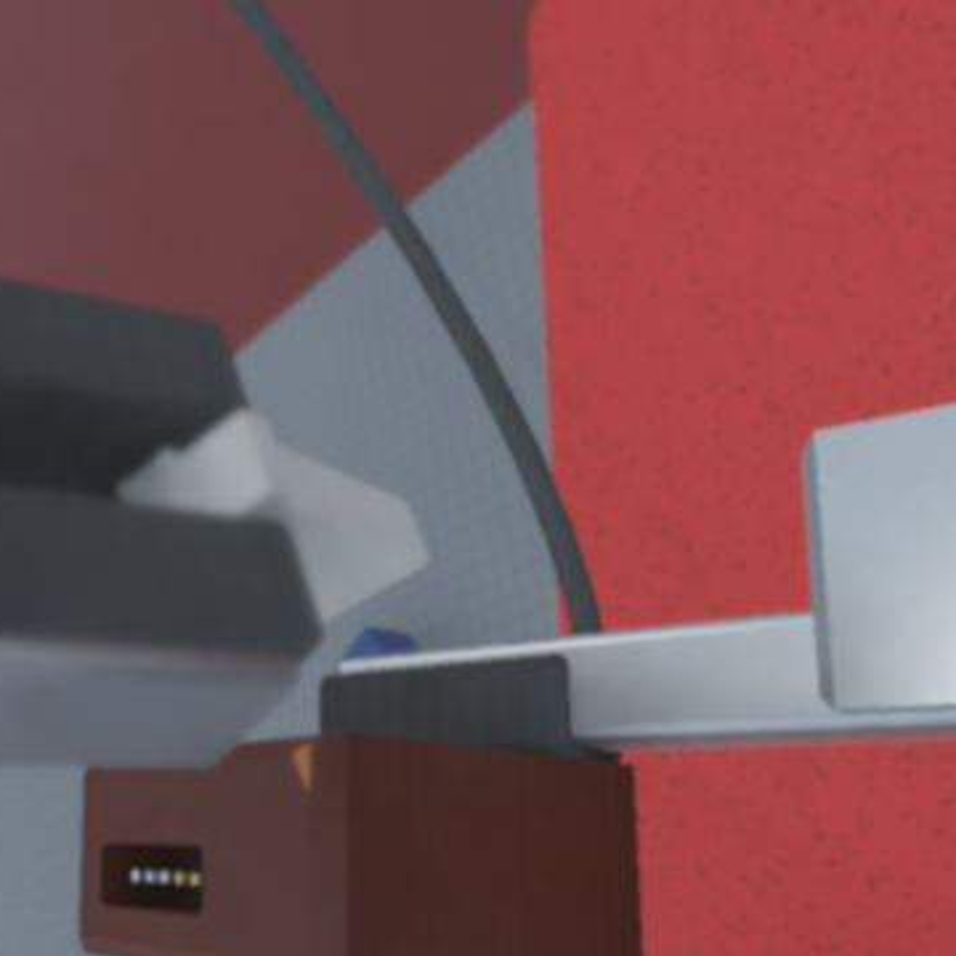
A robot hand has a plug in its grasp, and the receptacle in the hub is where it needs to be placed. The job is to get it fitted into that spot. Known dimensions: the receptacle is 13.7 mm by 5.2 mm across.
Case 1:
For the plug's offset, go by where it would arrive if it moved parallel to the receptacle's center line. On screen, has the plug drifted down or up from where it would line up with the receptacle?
Up
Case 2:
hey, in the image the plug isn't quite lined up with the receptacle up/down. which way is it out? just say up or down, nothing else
up
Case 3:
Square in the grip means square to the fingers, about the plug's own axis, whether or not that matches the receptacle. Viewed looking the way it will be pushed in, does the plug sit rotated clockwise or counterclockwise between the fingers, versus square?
clockwise
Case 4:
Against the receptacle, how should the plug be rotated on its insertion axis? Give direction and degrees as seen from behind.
Clockwise 20°
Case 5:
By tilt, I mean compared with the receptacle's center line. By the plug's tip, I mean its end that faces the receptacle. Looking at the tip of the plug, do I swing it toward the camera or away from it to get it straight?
Toward
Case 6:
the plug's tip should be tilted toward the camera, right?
yes
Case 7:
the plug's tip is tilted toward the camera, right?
no
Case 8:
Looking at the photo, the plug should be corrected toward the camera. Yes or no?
No
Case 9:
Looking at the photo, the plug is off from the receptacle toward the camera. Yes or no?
Yes
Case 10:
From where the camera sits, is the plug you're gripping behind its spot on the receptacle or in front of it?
In front
